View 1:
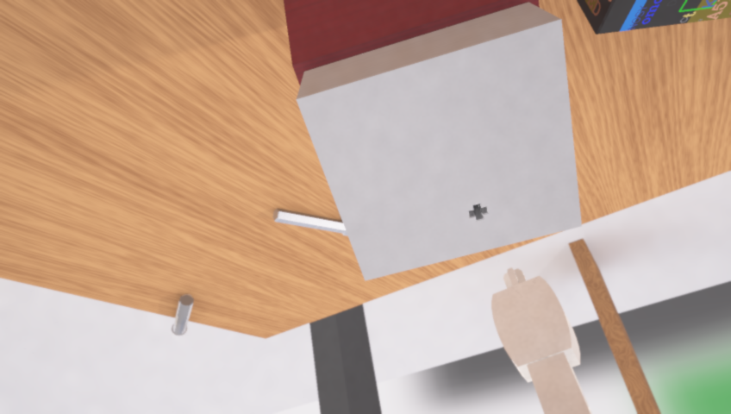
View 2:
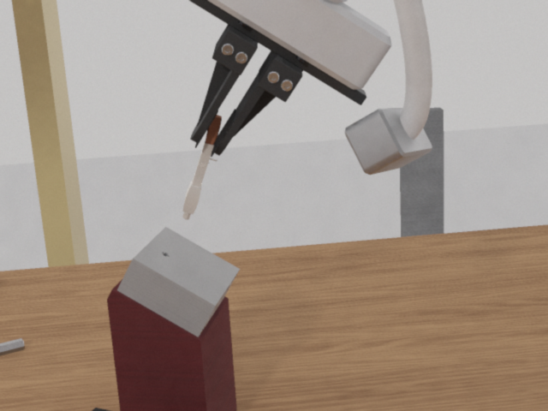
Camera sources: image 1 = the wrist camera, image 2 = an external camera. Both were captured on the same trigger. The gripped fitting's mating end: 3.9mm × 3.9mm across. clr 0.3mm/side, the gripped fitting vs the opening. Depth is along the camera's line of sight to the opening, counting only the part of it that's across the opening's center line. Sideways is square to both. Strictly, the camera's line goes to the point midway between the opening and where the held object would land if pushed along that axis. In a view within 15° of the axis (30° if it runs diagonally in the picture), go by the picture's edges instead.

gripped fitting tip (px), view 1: (511, 272)
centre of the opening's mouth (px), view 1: (478, 212)
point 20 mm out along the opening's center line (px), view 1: (498, 260)
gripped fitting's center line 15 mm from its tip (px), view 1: (536, 333)
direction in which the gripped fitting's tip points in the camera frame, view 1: [-0.07, -0.63, 0.77]
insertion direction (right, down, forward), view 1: [-0.02, -0.50, 0.86]
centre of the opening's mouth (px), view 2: (165, 254)
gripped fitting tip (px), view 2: (185, 218)
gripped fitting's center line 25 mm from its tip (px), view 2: (198, 178)
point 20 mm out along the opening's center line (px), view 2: (180, 225)
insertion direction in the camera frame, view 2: [-0.46, 0.82, 0.34]
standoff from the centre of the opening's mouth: 25.9 mm
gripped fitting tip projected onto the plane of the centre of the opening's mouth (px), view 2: (166, 256)
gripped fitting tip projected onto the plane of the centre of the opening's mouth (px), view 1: (483, 207)

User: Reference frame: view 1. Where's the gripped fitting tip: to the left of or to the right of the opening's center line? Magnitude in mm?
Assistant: 1.5 mm right

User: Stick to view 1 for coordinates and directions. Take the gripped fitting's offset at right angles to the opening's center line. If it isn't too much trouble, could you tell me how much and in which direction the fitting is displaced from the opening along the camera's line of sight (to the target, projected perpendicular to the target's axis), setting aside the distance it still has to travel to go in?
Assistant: 0.8 mm toward the camera

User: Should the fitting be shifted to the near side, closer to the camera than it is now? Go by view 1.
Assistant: No

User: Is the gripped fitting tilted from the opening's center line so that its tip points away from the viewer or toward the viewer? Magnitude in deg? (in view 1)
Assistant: 9 deg toward

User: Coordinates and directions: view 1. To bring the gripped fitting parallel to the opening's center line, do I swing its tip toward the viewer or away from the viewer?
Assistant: away

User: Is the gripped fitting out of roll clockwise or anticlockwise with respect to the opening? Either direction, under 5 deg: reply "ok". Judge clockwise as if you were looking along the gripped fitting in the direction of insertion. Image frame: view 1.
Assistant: anticlockwise

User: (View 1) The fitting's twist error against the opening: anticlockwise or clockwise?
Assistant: The twist error is anticlockwise.

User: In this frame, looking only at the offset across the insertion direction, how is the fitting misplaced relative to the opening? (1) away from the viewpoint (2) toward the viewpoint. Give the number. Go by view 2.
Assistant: 2
